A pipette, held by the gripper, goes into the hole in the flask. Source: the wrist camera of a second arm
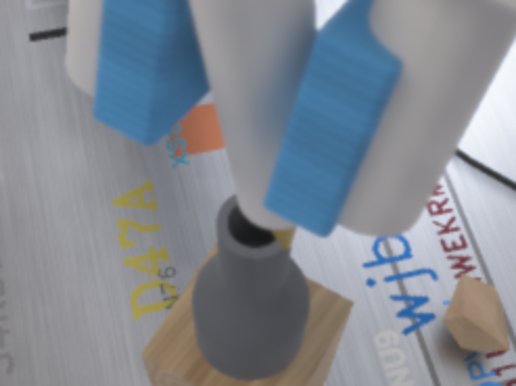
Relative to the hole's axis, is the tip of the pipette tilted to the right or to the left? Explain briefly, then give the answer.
Tip at (286, 245)
50 mm back along its center line: (256, 22)
If it were straight, that would be at (319, 9)
The difference has a component of 61.0 px to the left
At about 10.67 px/mm, that's 61.0 / 10.67 = 5.7 mm
Its back end leans asin(5.7 / 50) = 7° that way, so its tip points to the right
Answer: Right
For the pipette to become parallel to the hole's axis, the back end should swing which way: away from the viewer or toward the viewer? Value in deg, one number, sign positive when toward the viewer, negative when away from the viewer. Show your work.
If it were straight, the pipette would be seen about 27° from end-on
It's seen about 25° from end-on
Its back end leans 27 - 25 = 2° toward the viewer, so its tip points away from the viewer
Answer: -2
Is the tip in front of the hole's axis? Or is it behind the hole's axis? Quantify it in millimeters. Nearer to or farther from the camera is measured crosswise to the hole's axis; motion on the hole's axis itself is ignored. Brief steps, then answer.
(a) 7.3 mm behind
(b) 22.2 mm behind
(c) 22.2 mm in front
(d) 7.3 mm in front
Tip at (286, 245), hole at (255, 222)
Gap along the axis ≈ 7.6 mm
Pushed straight in, it lands at (283, 266)
Its miss has a component of 40.4 px toward the viewer
Scale that way ≈ 5.56 px/mm
Offset = 40.4 / 5.56 = 7.3 mm
Answer: d
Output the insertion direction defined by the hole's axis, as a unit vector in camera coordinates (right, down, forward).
[-0.03, 0.44, 0.90]
